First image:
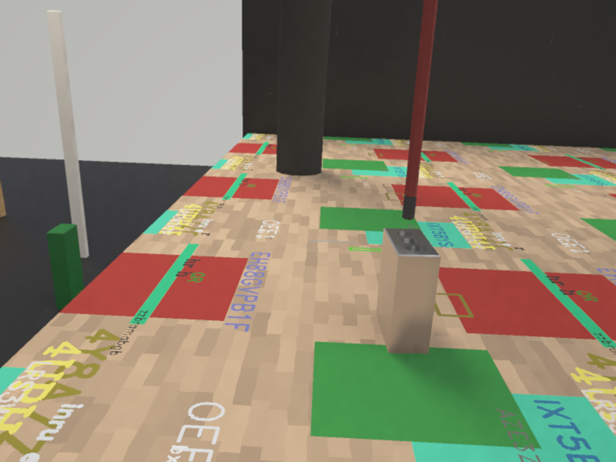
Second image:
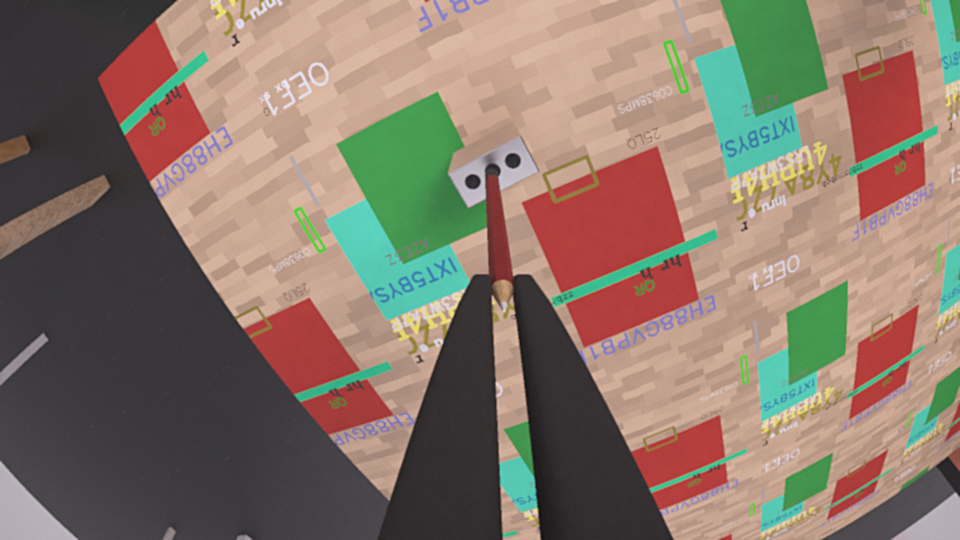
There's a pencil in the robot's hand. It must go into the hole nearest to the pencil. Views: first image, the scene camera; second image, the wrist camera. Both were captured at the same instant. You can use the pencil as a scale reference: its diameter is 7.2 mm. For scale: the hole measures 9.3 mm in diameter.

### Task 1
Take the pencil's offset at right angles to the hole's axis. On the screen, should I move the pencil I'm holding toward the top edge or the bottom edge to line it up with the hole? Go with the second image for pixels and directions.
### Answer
bottom
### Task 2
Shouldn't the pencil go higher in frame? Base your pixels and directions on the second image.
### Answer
No
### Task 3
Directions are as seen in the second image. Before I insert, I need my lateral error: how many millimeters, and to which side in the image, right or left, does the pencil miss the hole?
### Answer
1 mm, left
